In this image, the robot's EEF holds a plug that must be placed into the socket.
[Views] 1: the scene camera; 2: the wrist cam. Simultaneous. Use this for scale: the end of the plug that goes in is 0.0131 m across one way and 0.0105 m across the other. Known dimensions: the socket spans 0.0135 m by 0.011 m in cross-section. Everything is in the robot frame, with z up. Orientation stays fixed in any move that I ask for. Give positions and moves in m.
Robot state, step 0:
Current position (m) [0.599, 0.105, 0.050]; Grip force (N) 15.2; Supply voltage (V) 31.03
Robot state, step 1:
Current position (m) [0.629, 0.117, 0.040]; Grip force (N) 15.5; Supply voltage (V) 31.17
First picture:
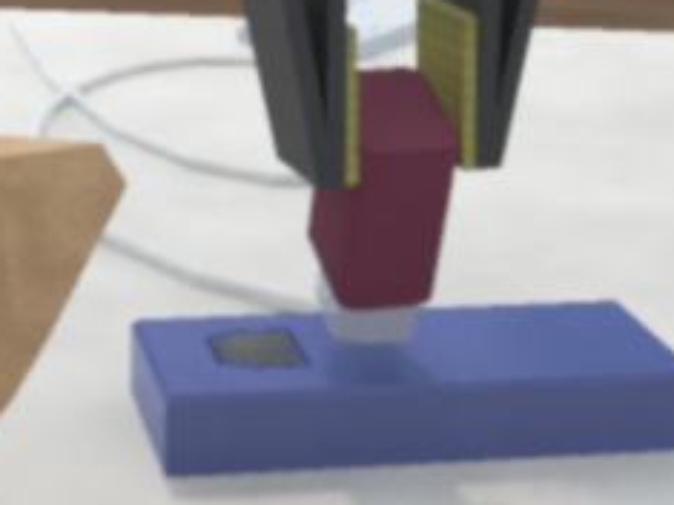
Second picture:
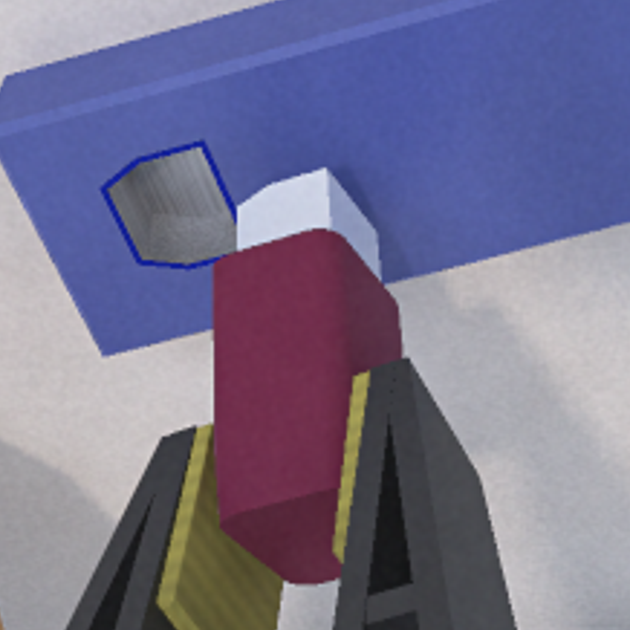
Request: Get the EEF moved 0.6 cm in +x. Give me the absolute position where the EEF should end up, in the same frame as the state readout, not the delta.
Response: [0.635, 0.117, 0.040]
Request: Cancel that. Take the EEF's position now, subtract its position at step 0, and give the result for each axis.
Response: [0.030, 0.012, -0.010]
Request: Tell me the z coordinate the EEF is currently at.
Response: 0.040
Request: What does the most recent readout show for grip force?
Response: 15.5 N
